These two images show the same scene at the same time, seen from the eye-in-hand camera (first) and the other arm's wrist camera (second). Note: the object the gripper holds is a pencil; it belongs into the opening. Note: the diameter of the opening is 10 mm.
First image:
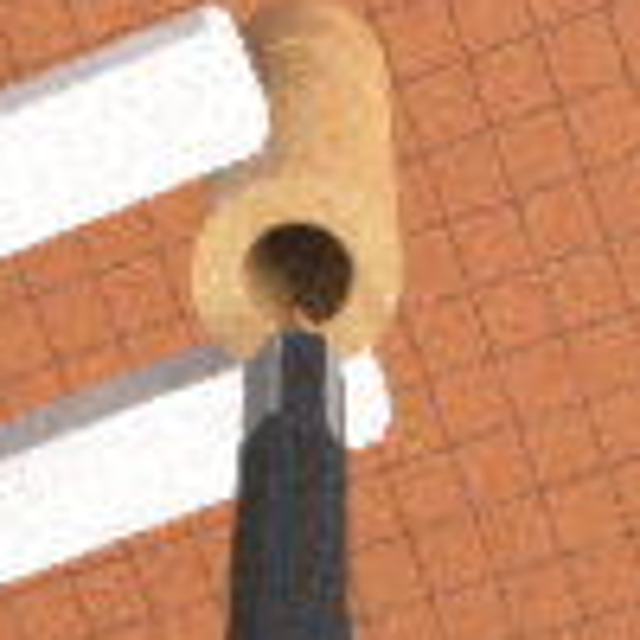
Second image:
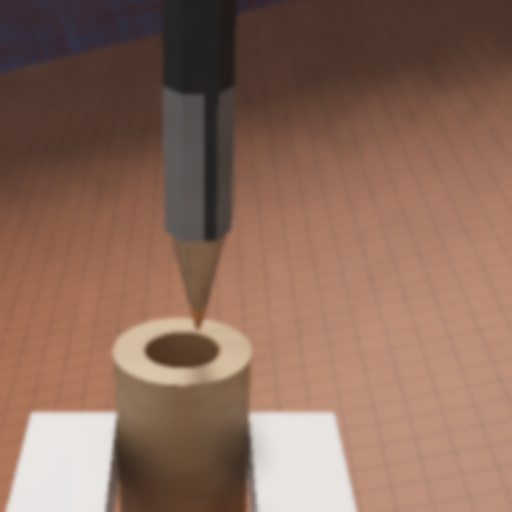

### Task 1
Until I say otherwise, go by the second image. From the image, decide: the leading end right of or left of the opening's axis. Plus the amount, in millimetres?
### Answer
right, 2.1 mm
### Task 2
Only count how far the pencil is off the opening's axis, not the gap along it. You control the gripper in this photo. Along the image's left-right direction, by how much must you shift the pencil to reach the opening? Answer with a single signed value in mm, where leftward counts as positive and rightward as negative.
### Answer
+2.1 mm
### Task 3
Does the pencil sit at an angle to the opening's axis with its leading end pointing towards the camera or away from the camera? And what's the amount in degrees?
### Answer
0°
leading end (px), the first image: (296, 315)
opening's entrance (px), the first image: (296, 277)
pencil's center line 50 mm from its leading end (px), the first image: (289, 556)
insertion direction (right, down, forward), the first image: [0.03, -0.46, 0.89]
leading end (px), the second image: (198, 328)
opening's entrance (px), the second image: (182, 349)
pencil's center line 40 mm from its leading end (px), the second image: (199, 15)
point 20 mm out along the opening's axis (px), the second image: (181, 208)
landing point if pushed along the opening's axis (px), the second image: (197, 352)
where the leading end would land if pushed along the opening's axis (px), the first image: (297, 301)
